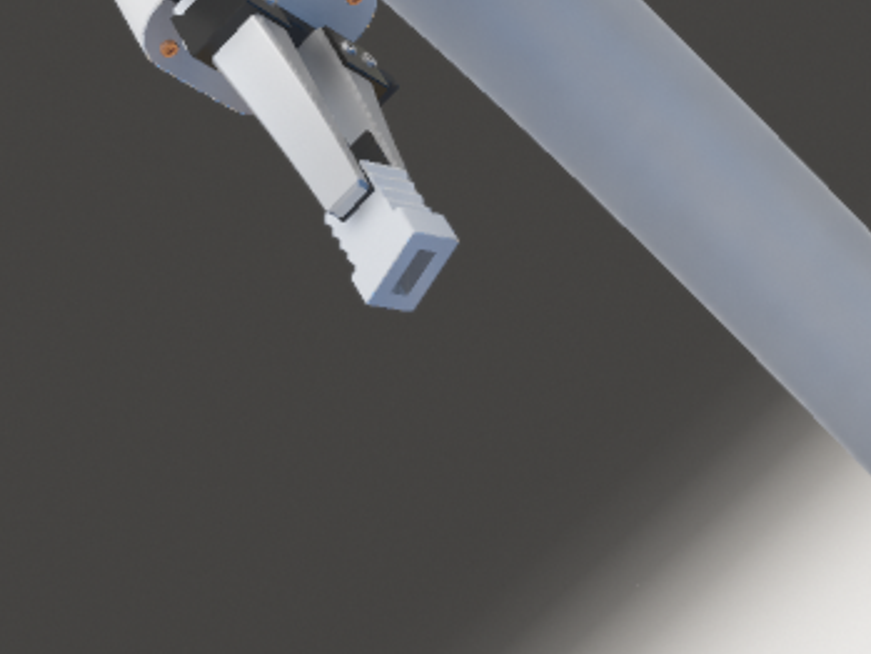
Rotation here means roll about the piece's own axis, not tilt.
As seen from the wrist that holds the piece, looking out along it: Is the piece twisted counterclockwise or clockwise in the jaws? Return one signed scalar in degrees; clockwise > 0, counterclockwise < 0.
15.0
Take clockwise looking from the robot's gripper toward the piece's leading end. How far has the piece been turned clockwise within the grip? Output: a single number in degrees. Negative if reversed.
15.0
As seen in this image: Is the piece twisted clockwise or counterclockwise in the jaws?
counterclockwise
